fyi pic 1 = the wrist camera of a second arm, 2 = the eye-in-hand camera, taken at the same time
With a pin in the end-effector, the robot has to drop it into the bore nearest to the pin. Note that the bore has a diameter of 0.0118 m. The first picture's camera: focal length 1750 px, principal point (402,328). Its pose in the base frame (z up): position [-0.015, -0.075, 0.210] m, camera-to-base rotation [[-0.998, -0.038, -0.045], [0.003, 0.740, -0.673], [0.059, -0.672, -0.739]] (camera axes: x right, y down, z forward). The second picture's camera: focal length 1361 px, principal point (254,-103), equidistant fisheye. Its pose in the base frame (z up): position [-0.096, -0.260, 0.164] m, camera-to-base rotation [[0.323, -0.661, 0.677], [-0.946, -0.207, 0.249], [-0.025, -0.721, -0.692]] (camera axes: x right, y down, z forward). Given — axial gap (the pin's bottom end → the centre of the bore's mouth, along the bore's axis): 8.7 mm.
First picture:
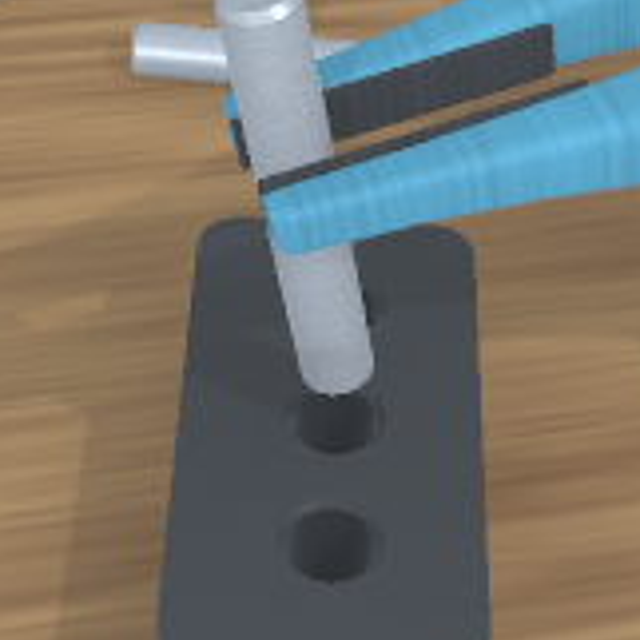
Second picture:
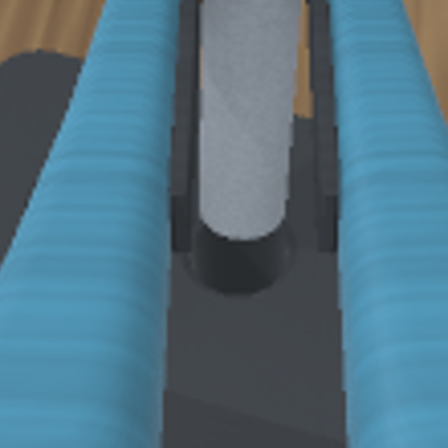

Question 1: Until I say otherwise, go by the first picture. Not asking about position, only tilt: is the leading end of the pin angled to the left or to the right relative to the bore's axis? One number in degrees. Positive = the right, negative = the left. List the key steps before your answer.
Leading end at (338,371)
50 mm back along its center line: (276,82)
If it were straight, that would be at (352,82)
The difference has a component of 76.4 px to the left
At about 8.86 px/mm, that's 76.4 / 8.86 = 8.6 mm
Its back end leans asin(8.6 / 50) = 10° that way, so its leading end points to the right
Answer: 10
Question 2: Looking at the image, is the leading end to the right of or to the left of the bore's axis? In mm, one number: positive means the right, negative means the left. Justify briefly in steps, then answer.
Leading end at (338,371), bore at (335,417)
Gap along the axis ≈ 8.7 mm
Pushed straight in, it lands at (336,412)
Its miss has a component of 1.4 px to the right
Scale that way ≈ 7.27 px/mm
Offset = 1.4 / 7.27 = 0.2 mm
Answer: 0.2
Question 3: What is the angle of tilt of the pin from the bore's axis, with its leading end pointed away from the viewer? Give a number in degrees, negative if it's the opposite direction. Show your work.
If it were straight, the pin would be seen about 41° from end-on
It's seen about 42° from end-on
Its back end leans 42 - 41 = 1° away from the viewer, so its leading end points toward the viewer
Answer: -1
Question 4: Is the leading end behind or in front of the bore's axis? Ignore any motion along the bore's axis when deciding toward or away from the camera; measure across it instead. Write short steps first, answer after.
The first picture: leading end at (338,371), bore at (335,417)
The second picture: leading end at (241,213), bore at (238,249)
Let g be the gap along the axis, d the offset away from the first picture's camera, and s the offset to the right in the first picture
s ≈ 0.2 mm
In the first picture it looks 6.1 mm out along the axis: 0.63 g + 0.77 d = 6.1
In the second picture it looks 4.1 mm out along the axis: 0.52 g - 0.34 d - 0.78 s = 4.1
Solving: g = 8.7 mm, d = 0.8 mm
Answer: Behind
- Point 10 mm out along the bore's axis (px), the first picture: (337,369)
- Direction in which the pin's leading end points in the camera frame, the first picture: [0.11, 0.67, 0.73]
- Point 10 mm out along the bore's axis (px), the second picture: (235,203)
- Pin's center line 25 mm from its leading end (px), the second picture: (249,48)
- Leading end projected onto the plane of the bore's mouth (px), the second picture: (244,252)
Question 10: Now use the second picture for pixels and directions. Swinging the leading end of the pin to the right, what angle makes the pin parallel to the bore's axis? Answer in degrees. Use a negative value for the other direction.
4
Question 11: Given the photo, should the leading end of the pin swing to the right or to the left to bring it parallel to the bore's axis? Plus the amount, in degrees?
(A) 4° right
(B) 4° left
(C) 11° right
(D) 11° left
A
